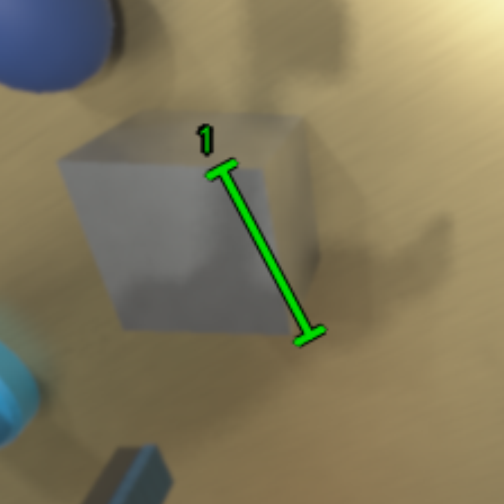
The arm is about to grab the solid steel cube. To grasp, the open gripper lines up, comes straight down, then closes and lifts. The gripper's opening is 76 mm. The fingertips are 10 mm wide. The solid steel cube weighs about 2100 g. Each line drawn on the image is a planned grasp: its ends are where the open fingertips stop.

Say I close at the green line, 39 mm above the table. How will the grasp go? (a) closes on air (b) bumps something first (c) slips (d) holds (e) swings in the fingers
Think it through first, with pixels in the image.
Open fingertips: [221, 169] and [309, 335]
Way in: a finger hits the solid steel cube at [183, 193].
Answer: b
